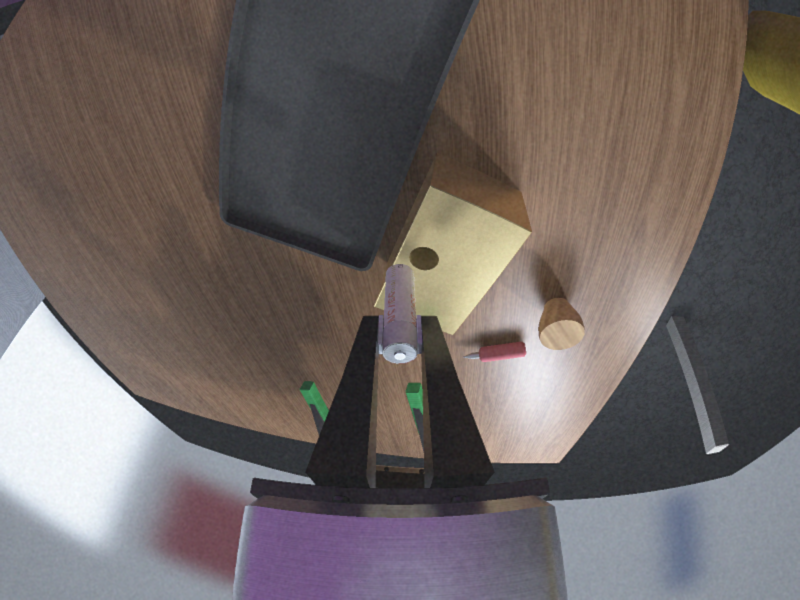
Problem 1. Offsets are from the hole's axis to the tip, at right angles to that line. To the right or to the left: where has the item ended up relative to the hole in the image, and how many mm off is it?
To the left, 10.4 mm

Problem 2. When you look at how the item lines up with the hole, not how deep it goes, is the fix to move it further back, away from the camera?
No

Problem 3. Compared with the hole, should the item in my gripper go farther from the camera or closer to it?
It should go closer to the camera.

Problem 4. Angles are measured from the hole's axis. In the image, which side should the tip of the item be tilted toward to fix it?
Right

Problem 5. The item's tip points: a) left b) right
a

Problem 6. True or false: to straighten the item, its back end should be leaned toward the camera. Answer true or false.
false
